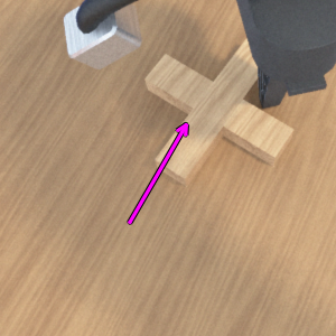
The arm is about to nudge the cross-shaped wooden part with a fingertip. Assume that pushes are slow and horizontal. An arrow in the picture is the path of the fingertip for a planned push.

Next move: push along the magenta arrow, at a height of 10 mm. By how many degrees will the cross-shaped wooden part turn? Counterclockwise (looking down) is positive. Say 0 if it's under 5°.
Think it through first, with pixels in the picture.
The push goes from [129, 222] to [186, 124].
In the picture, it goes mostly up.
The center of mass is at [218, 108].
The push's line passes left of the center of mass.
Pushing up, left of the center of mass, turns it clockwise.
Answer: -12
